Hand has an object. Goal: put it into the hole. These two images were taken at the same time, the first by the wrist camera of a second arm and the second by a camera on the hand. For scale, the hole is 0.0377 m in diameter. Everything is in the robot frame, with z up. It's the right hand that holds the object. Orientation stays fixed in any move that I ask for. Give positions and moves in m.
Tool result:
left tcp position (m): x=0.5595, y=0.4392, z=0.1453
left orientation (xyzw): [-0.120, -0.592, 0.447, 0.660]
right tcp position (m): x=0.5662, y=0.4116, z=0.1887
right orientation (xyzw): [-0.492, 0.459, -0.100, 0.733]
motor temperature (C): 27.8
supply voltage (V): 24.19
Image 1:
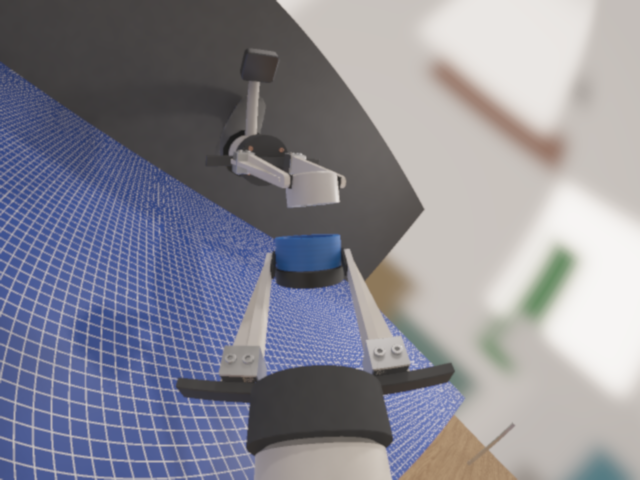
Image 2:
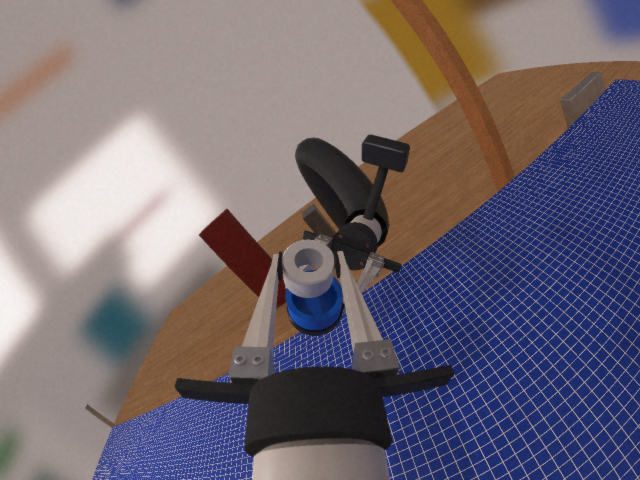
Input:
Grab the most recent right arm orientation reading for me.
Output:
[-0.492, 0.459, -0.100, 0.733]
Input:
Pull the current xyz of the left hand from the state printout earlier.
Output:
x=0.5595, y=0.4392, z=0.1453
